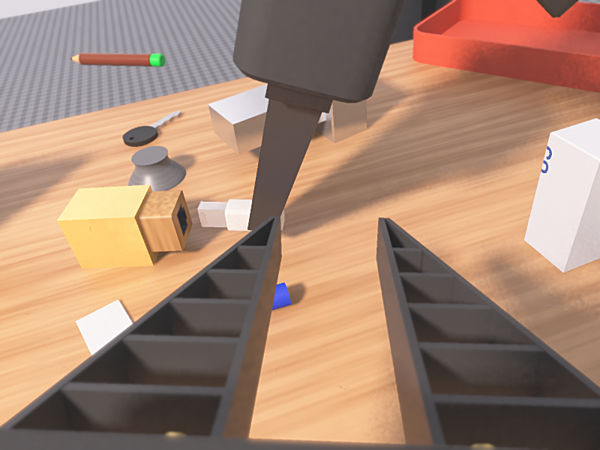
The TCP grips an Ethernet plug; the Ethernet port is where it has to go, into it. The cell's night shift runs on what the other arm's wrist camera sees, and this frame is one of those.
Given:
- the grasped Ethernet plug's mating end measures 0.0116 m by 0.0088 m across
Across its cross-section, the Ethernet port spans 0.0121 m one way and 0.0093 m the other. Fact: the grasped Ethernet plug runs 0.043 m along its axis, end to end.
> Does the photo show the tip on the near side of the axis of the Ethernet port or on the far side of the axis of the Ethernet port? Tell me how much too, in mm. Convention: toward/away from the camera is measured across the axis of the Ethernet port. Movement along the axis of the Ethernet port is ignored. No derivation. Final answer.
far side, 3.7 mm
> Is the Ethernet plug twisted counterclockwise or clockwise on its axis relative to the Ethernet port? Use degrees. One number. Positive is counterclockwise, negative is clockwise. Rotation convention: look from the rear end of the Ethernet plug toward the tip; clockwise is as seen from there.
0
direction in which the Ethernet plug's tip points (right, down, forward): [-0.99, -0.03, 0.13]
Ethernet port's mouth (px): (182,220)
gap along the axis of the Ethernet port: 9.0 mm
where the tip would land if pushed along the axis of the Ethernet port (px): (184,214)
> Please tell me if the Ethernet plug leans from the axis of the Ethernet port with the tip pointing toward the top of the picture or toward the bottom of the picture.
up
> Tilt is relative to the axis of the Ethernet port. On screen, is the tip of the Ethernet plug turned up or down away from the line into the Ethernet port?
up
